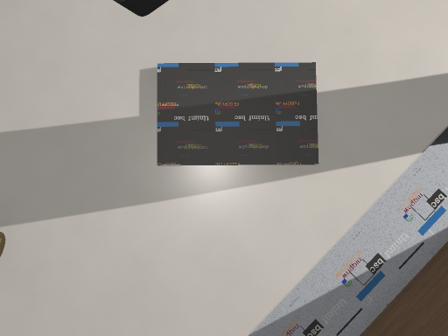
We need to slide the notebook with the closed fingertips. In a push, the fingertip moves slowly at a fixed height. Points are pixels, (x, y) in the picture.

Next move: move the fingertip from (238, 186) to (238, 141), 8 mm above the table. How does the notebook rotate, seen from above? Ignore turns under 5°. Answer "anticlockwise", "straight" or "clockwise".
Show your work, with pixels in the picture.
In the picture, it goes mostly up.
The center of mass is at (236, 114).
The push's line passes through the center of mass.
Pushing up, through the center of mass, slides it with almost no turn.
Answer: straight
